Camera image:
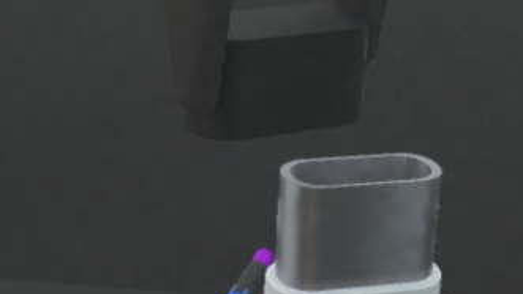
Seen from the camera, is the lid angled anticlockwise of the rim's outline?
Yes
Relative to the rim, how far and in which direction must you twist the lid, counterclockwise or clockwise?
Twist it 11° clockwise.
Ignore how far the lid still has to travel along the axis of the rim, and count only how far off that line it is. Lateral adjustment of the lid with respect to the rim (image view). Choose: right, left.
Right
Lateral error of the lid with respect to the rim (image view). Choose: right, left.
Left
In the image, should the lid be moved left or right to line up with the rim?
Right
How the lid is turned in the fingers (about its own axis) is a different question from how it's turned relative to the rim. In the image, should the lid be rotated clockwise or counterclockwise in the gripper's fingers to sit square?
counterclockwise
